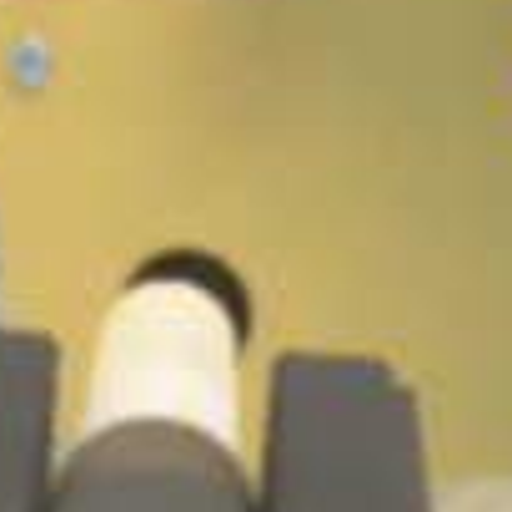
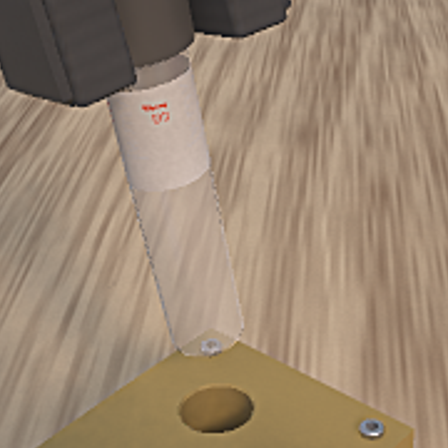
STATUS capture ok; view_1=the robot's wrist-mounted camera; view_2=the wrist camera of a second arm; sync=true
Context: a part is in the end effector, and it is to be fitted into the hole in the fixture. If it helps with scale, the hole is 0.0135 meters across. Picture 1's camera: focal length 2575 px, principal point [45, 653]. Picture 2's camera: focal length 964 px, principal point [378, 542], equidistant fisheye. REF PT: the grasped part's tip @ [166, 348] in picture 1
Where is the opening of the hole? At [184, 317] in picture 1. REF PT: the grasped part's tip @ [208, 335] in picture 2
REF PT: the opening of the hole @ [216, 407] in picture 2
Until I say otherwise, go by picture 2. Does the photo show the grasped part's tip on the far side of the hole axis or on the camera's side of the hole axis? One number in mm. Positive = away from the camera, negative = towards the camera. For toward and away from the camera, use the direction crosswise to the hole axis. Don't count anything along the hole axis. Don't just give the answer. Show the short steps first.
Picture 2: tip at [208, 335], hole at [216, 407]
Picture 1: tip at [166, 348], hole at [184, 317]
Let g be the gap along the axis, d the offset away from picture 2's camera, and s the offset to the right in picture 2
s ≈ -0.3 mm
In picture 2 it looks 12.6 mm out along the axis: 0.77 g + 0.64 d = 12.6
In picture 1 it looks 3.3 mm out along the axis: 0.24 g + 0.97 d - 0.01 s = 3.3
Solving: g = 17.0 mm, d = -0.8 mm
Answer: -0.8

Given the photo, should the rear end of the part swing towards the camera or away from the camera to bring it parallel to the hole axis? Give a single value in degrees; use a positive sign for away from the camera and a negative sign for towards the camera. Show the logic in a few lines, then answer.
If it were straight, the part would be seen about 55° from end-on
It's seen about 52° from end-on
Its rear end leans 55 - 52 = 3° towards the camera, so its tip points away from the camera
Answer: 3

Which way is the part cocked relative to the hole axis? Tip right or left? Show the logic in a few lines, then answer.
Tip at [208, 335]
50 mm back along its center line: [146, 71]
If it were straight, that would be at [187, 58]
The difference has a component of 41.1 px left
At about 7.04 px/mm, that's 41.1 / 7.04 = 5.8 mm
Its rear end leans asin(5.8 / 50) = 7° that way, so its tip points right
Answer: right
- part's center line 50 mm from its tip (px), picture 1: [153, 500]
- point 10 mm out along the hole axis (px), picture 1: [169, 337]
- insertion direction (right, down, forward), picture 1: [0.19, -0.31, 0.93]
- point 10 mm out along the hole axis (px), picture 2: [212, 364]
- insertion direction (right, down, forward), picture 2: [-0.04, 0.67, 0.74]
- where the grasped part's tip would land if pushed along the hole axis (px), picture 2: [215, 410]
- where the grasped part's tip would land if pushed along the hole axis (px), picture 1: [191, 312]

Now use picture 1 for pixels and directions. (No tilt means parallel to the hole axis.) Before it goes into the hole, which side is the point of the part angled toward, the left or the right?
It's angled toward the left.

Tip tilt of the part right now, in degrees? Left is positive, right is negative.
+7°
